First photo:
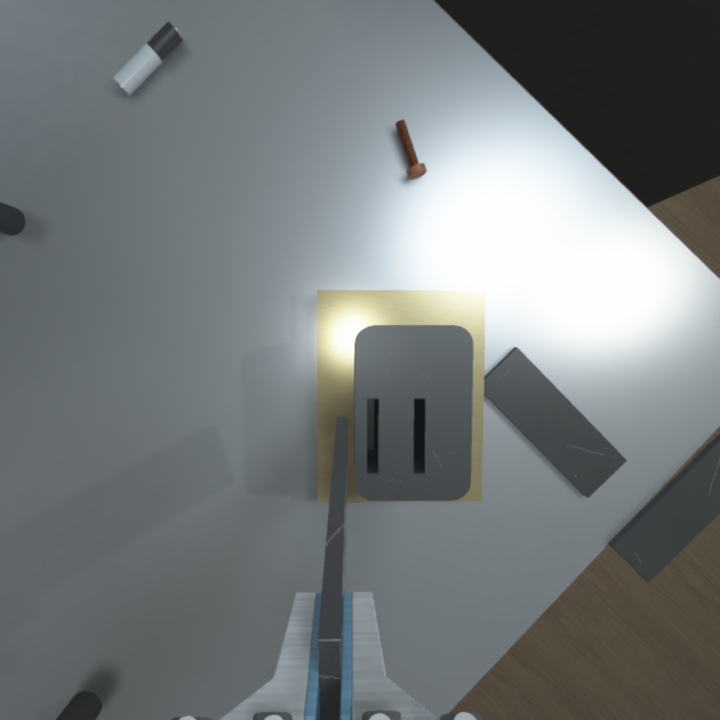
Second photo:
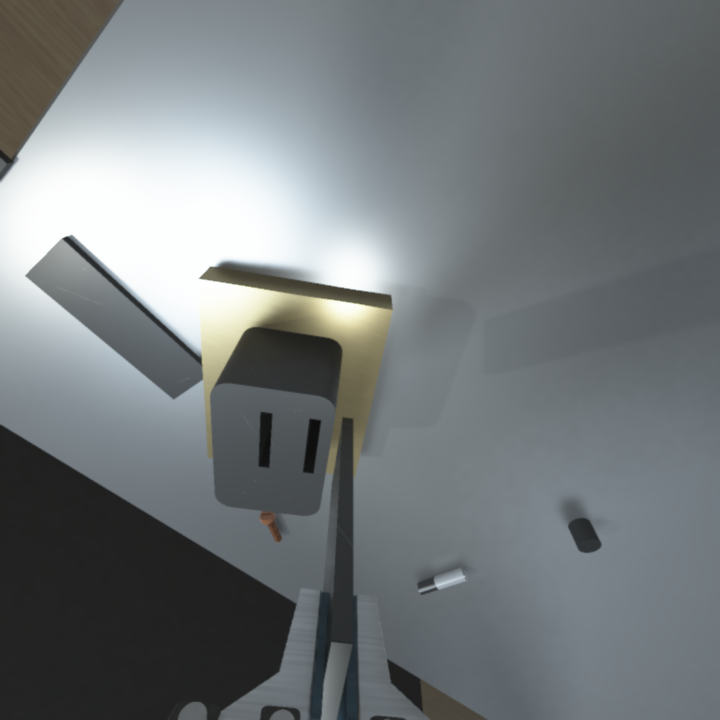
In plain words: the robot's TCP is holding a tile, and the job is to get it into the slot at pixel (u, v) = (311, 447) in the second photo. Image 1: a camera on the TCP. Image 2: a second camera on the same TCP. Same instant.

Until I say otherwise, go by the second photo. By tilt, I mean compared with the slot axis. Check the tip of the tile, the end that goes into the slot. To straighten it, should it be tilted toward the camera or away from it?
Toward the camera
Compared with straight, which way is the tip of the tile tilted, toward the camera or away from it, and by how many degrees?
Away from the camera, 15°
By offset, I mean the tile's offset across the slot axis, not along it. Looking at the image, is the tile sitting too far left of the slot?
No
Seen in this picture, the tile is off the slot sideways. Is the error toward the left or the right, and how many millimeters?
Toward the right, 13.6 mm
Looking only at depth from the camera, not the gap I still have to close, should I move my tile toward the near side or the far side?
Toward the far side.
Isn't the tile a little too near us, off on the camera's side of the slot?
Yes
